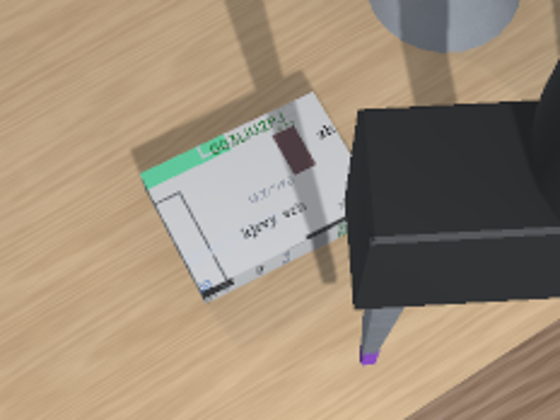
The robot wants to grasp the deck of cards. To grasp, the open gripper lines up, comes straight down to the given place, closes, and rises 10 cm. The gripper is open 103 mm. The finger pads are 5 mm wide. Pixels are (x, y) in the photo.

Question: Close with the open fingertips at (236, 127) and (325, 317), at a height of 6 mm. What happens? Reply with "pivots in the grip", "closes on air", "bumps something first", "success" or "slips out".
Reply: success
